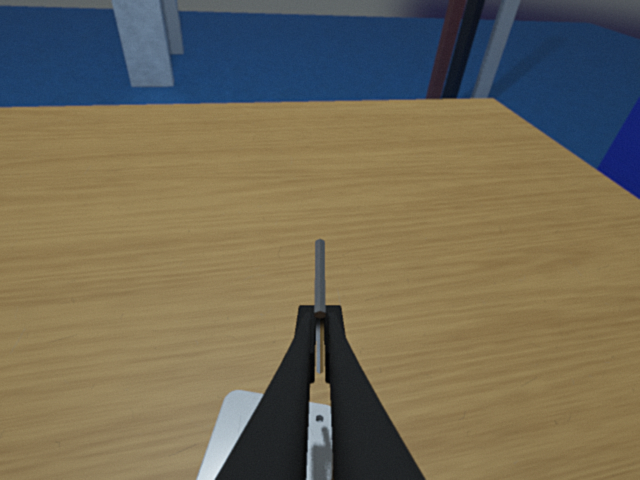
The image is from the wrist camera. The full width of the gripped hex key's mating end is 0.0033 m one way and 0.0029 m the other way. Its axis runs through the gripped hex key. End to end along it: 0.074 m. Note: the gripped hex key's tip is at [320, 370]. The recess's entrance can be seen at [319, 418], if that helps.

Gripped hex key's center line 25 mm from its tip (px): [320, 336]
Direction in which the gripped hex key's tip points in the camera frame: [0.00, 0.74, 0.67]
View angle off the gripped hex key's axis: 29°
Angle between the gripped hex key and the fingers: 59°
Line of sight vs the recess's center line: 26°
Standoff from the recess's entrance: 34.8 mm
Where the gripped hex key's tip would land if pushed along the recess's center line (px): [315, 410]

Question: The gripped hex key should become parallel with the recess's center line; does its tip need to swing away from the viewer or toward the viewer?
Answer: Toward

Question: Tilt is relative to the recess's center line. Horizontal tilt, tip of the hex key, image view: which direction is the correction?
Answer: Left

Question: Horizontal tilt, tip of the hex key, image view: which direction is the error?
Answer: Right

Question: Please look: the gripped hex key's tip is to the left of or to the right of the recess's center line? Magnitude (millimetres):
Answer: 2.7 mm left

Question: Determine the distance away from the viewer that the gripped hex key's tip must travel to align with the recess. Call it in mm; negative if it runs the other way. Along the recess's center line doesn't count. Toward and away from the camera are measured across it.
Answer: -3.7

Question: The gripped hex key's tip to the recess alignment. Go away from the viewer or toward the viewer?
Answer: Toward

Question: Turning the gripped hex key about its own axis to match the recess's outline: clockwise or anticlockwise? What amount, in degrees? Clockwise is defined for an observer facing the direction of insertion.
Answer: Can't tell exactly from this view: probably between 29° clockwise and 5° anticlockwise. A closer look or another angle would help.
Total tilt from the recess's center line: 5°
